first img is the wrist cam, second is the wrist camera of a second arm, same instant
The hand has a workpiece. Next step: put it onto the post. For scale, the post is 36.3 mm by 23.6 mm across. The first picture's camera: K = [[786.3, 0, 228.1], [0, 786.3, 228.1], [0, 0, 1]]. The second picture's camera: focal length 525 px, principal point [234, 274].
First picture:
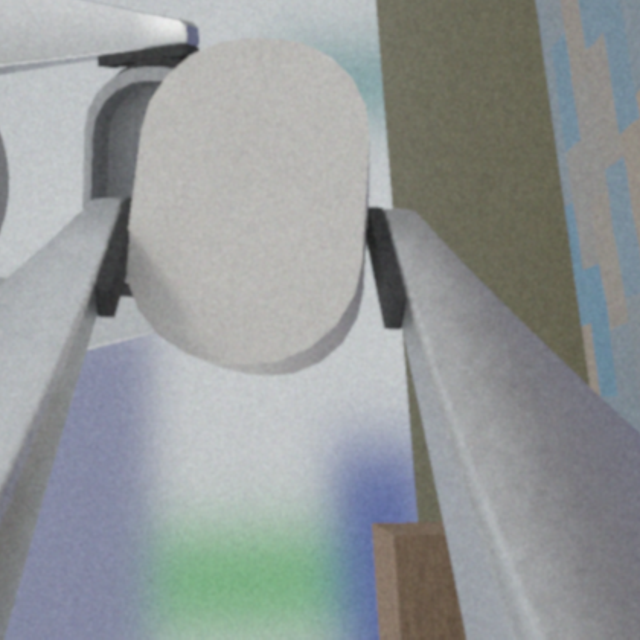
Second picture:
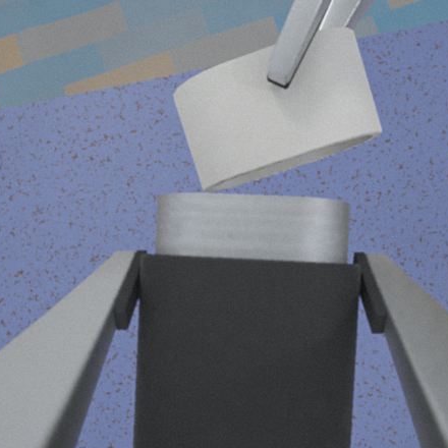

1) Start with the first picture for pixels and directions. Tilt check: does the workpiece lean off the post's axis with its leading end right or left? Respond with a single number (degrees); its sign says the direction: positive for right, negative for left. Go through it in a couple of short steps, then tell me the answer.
Leading end at [268, 234]
20 mm back along its center line: [248, 196]
If it were straight, that would be at [259, 253]
The difference has a component of 11.5 px left
At about 8.01 px/mm, that's 11.5 / 8.01 = 1.4 mm
Its back end leans asin(1.4 / 20) = 4° that way, so its leading end points right
=> 4

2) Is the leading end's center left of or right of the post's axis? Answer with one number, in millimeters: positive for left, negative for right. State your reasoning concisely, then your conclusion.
Leading end at [268, 234], post at [152, 178]
Gap along the axis ≈ 11.1 mm
Pushed straight on, it lands at [272, 226]
Its miss has a component of 119.9 px right
Scale that way ≈ 6.05 px/mm
Offset = 119.9 / 6.05 = 19.8 mm
=> -19.8

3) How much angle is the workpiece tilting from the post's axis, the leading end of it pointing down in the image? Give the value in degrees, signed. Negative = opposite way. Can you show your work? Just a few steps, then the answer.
Leading end at [268, 234]
20 mm back along its center line: [248, 196]
If it were straight, that would be at [259, 253]
The difference has a component of 55.3 px up in the image
At about 7.99 px/mm, that's 55.3 / 7.99 = 6.9 mm
Its back end leans asin(6.9 / 20) = 20° that way, so its leading end points down in the image
=> 20

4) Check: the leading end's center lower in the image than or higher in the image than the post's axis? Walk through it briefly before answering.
Leading end at [268, 234], post at [152, 178]
Gap along the axis ≈ 11.1 mm
Pushed straight on, it lands at [272, 226]
Its miss has a component of 46.3 px down in the image
Scale that way ≈ 6.08 px/mm
Offset = 46.3 / 6.08 = 7.6 mm
=> lower

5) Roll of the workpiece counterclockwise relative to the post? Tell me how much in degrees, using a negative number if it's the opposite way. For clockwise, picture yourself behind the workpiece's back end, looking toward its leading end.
0

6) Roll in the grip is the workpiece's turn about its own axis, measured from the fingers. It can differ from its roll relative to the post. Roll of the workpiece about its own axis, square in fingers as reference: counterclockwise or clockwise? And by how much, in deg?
clockwise, 3 deg
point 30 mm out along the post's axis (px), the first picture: [104, 190]
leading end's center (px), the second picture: [290, 164]
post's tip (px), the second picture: [253, 202]
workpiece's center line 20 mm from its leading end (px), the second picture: [264, 77]
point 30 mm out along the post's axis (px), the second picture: [261, 43]
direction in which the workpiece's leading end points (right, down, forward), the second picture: [0.30, 0.95, 0.08]
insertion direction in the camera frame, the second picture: [-0.05, 1.00, 0.03]
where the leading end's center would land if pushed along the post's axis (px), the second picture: [288, 213]

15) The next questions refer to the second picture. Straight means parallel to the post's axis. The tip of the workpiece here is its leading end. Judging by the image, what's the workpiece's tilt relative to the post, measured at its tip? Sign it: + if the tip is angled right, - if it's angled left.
20°
